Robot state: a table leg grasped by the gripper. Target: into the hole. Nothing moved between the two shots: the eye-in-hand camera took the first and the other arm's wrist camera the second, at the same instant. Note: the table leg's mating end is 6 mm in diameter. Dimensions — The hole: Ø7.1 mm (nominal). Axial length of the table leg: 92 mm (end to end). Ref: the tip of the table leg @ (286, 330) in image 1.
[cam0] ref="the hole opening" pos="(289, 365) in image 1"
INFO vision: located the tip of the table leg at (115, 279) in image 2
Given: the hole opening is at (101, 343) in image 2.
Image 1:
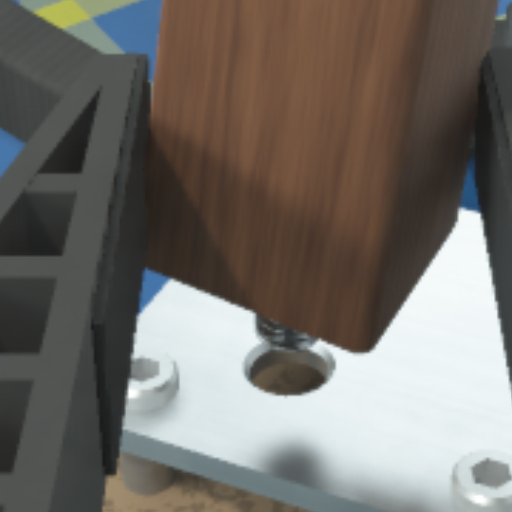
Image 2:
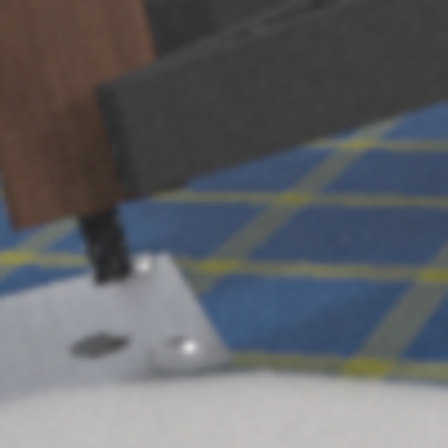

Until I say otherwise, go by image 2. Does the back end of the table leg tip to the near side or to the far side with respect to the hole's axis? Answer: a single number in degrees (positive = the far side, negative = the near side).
8.7

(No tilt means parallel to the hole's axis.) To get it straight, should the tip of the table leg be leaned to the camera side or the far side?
Lean it 8.7° to the far side.

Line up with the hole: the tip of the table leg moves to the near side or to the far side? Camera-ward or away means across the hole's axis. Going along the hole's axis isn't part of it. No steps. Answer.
Near side
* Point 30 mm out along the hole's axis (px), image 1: (281, 75)
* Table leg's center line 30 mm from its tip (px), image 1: (330, 38)
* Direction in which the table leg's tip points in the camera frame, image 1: [-0.11, 0.87, 0.48]
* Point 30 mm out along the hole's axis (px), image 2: (39, 110)
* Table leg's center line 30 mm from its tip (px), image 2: (50, 37)
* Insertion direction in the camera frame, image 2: [0.19, 0.88, 0.44]
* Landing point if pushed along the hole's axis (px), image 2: (128, 331)
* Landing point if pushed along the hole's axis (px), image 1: (288, 395)

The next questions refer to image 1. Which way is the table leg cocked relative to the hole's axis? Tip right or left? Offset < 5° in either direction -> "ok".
Left

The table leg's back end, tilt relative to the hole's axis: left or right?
Right
